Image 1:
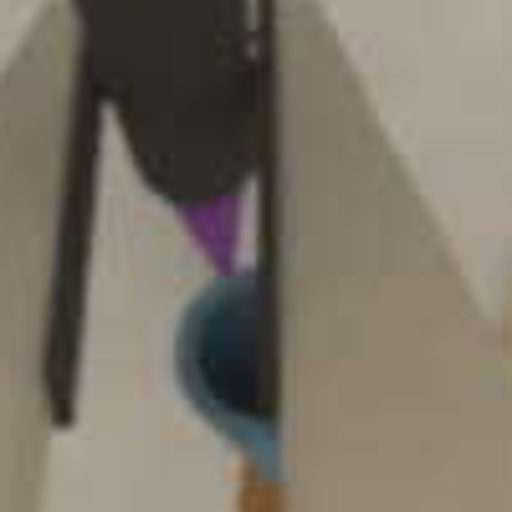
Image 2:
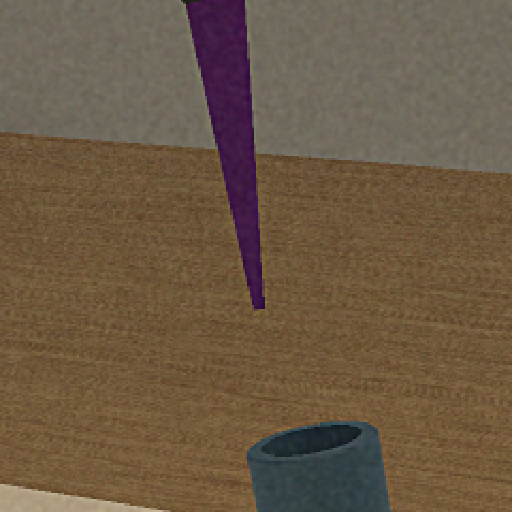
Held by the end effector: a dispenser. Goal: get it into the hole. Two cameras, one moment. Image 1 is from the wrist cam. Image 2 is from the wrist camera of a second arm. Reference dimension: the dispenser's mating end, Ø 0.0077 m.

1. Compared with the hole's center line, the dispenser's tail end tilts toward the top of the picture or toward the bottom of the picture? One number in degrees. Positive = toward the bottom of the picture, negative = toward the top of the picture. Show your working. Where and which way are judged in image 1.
Tip at [226, 273]
50 mm back along its center line: [184, 94]
If it were straight, that would be at [113, 89]
The difference has a component of 6.2 px toward the bottom of the picture
At about 15.05 px/mm, that's 6.2 / 15.05 = 0.4 mm
Its tail end leans asin(0.4 / 50) = 0° that way
=> 0
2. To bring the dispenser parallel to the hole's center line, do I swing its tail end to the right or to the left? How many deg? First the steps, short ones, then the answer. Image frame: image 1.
Tip at [226, 273]
50 mm back along its center line: [184, 94]
If it were straight, that would be at [113, 89]
The difference has a component of 71.4 px to the right
At about 15.76 px/mm, that's 71.4 / 15.76 = 4.5 mm
Its tail end leans asin(4.5 / 50) = 5° that way, so its tip points to the left
=> 5° left
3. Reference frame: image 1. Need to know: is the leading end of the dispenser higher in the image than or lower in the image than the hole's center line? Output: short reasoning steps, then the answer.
Tip at [226, 273], hole at [261, 350]
Gap along the axis ≈ 18.7 mm
Pushed straight in, it lands at [252, 315]
Its miss has a component of 35.4 px toward the top of the picture
Scale that way ≈ 9.62 px/mm
Offset = 35.4 / 9.62 = 3.7 mm
=> higher
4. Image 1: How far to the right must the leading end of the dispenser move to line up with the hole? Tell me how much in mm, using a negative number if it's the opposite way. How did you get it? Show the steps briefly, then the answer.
Tip at [226, 273], hole at [261, 350]
Gap along the axis ≈ 18.7 mm
Pushed straight in, it lands at [252, 315]
Its miss has a component of 9.6 px to the left
Scale that way ≈ 9.68 px/mm
Offset = 9.6 / 9.68 = 1.0 mm
=> 1.0
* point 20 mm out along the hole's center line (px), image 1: [234, 309]
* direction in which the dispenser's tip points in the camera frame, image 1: [0.02, 0.29, 0.96]
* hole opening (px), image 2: [311, 440]
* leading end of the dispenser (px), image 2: [259, 309]
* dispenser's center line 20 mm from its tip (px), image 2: [236, 153]
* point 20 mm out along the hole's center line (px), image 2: [285, 294]
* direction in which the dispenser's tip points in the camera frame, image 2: [0.15, 0.94, 0.30]
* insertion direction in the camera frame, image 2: [0.19, 0.91, 0.38]
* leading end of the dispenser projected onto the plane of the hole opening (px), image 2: [284, 444]
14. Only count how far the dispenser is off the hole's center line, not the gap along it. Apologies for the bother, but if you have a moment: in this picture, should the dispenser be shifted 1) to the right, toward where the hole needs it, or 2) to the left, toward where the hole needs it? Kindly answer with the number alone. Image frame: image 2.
1
